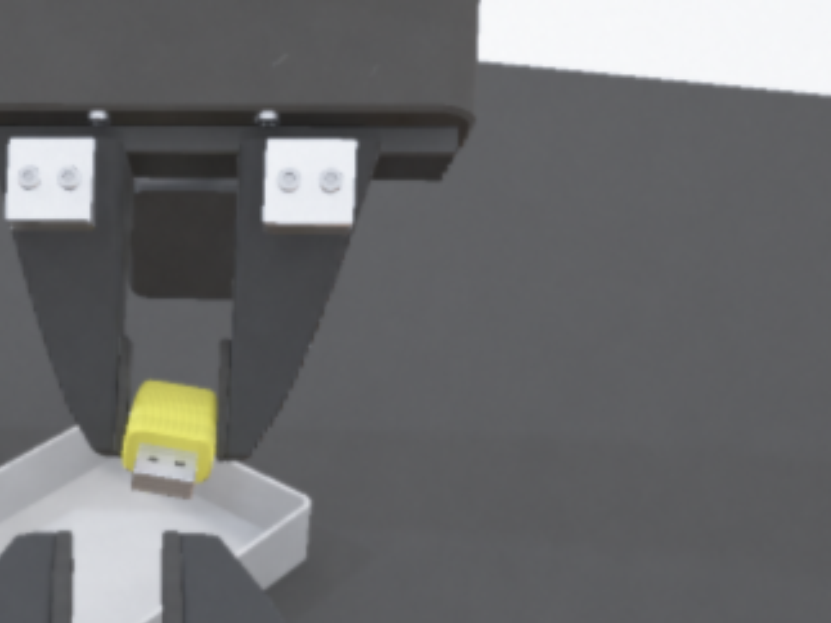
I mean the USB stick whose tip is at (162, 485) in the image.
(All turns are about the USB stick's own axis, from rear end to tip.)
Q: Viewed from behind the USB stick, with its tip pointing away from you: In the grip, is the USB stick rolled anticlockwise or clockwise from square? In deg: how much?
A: anticlockwise, 9°

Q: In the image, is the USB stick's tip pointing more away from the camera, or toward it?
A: toward
